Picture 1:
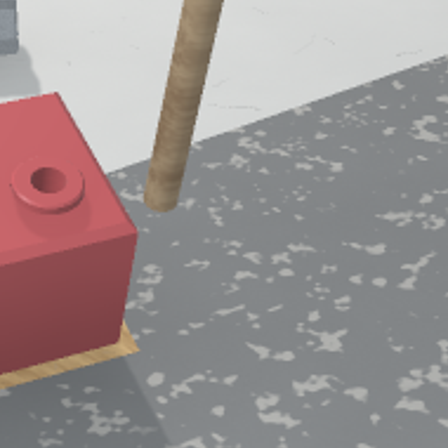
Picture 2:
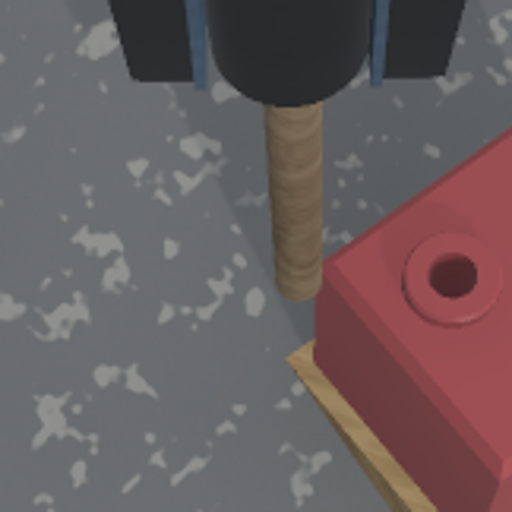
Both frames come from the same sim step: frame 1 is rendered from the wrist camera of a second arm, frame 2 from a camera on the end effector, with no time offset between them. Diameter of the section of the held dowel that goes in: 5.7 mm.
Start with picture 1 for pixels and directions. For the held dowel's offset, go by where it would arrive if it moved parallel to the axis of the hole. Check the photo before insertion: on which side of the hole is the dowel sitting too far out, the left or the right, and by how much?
The right, 19 mm

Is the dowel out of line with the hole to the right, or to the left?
right

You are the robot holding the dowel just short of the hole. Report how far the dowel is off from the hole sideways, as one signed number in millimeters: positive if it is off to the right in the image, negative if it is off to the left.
+19 mm

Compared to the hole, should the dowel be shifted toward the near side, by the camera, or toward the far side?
Toward the far side, 2 mm.

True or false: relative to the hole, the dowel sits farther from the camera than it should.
False
